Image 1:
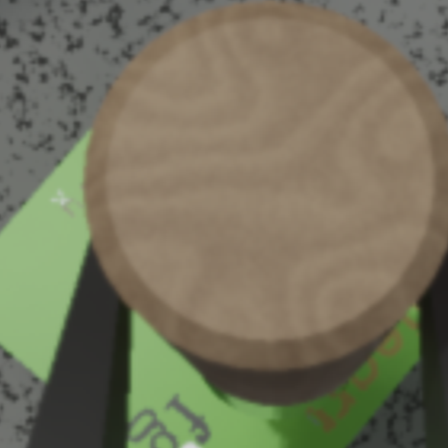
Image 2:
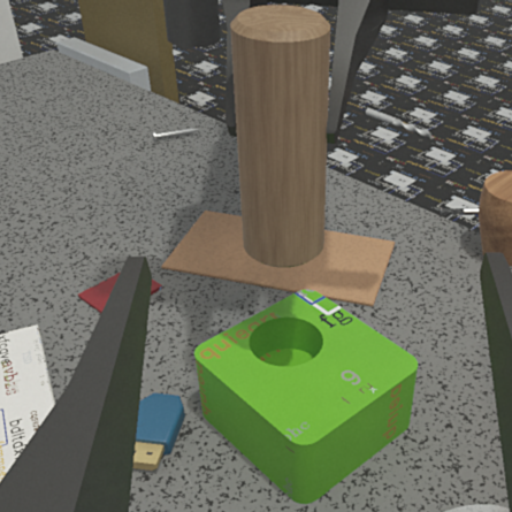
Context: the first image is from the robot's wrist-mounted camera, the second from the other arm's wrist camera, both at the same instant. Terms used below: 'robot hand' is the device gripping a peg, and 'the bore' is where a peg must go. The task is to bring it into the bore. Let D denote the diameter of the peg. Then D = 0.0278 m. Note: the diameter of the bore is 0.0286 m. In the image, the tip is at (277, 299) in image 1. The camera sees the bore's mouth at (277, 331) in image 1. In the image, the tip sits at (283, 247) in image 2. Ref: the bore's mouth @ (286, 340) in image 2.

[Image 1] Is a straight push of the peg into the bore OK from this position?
Yes. It's lined up and straight, so push it straight in.
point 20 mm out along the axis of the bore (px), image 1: (277, 318)
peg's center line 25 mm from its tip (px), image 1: (276, 273)
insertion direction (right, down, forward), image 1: [-0.03, 0.10, 0.99]
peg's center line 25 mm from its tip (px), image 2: (283, 183)
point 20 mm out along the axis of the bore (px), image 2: (285, 300)
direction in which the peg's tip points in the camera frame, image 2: [-0.04, 0.77, 0.63]
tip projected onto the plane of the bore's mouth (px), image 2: (286, 340)
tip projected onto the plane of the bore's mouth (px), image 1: (277, 330)
